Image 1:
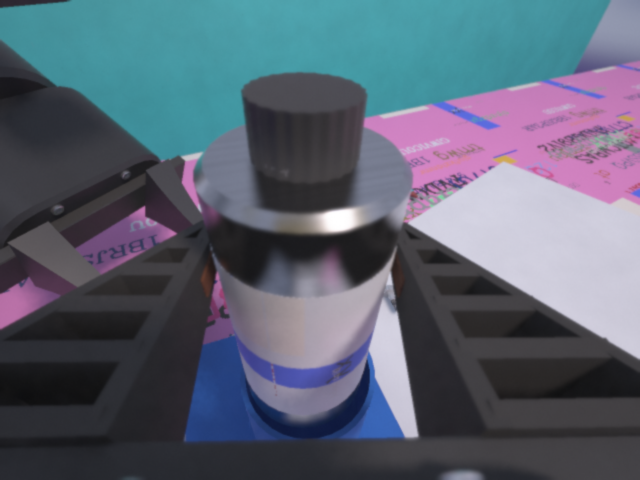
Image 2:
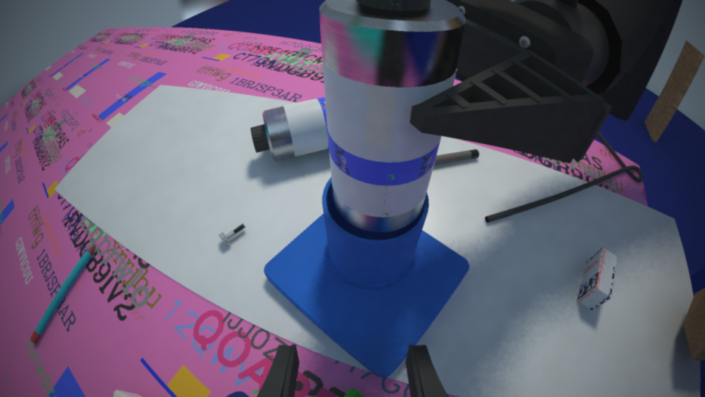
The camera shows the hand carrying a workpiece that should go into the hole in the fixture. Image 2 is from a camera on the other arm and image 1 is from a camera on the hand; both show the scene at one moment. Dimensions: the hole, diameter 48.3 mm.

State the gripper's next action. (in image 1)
It's lined up and straight, so slide it straight in.
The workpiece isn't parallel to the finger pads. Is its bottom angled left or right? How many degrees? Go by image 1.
0°
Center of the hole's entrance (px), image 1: [308, 369]
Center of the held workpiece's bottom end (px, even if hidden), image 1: [304, 367]
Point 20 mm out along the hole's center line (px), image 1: [308, 342]
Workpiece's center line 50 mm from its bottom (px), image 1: [304, 284]
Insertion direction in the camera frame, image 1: [-0.03, 0.74, 0.67]
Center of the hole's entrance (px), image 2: [375, 197]
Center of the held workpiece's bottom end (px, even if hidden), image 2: [378, 196]
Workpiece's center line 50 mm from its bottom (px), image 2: [386, 108]
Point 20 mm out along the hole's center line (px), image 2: [378, 168]
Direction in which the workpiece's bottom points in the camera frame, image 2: [0.01, 0.62, 0.78]
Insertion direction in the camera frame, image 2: [0.00, 0.63, 0.78]
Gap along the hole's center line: 1.8 mm
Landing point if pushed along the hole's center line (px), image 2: [378, 198]
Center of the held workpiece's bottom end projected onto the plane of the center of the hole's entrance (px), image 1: [304, 370]
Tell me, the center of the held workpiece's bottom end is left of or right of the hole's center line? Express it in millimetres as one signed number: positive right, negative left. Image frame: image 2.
1.2
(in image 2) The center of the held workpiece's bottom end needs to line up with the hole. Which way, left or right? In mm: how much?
Left, 1.2 mm
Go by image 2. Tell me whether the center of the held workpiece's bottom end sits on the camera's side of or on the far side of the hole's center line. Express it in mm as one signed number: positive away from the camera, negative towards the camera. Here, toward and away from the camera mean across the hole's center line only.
-0.9
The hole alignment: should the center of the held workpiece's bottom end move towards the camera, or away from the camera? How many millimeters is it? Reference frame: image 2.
Away, 0.9 mm
